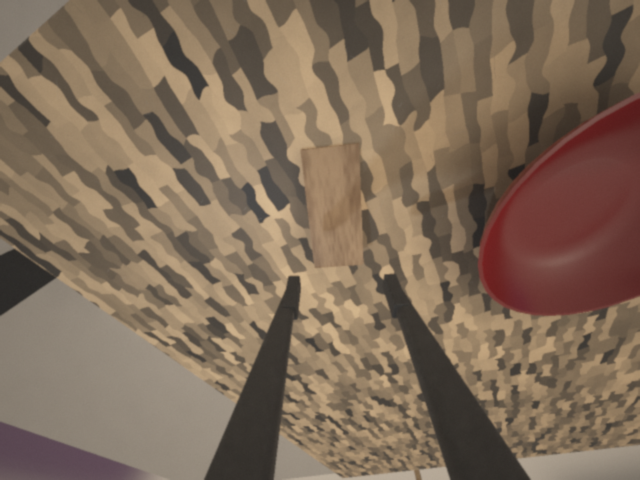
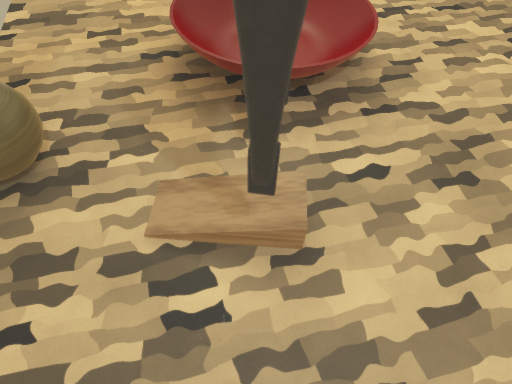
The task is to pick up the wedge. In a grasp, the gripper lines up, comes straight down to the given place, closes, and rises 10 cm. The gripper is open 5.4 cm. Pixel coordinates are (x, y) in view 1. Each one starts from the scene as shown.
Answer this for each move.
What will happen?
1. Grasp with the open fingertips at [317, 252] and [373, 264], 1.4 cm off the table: A finger hits the wedge on the way in.
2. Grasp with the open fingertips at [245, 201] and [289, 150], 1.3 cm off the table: The fingers miss it, and close on air.
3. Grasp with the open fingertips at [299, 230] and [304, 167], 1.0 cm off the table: It slips out as the fingers close.
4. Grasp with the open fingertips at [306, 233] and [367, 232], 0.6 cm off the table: It's held firmly, and lifts cleanly.
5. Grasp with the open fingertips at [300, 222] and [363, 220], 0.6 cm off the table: It's held firmly, and lifts cleanly.
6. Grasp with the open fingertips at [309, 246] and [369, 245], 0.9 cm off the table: It's held firmly, and lifts cleanly.
